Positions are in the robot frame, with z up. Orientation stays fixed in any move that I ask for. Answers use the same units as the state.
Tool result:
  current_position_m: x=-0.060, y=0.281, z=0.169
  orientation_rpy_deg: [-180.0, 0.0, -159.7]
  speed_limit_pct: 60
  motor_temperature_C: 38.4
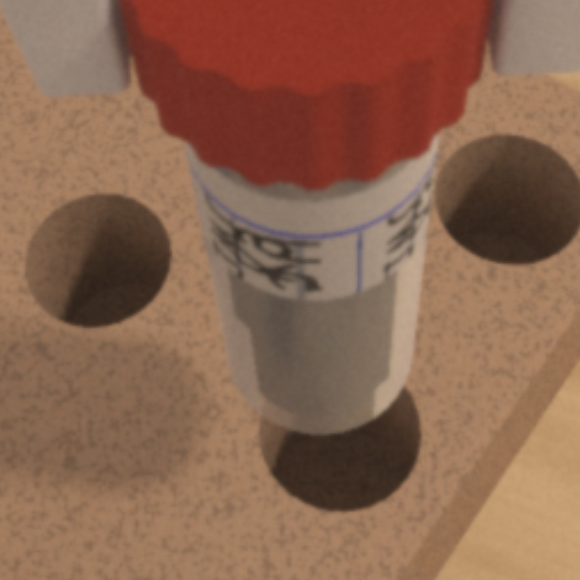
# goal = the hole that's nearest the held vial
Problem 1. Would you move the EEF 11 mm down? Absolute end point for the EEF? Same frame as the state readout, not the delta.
x=-0.060, y=0.281, z=0.158
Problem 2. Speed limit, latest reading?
60%
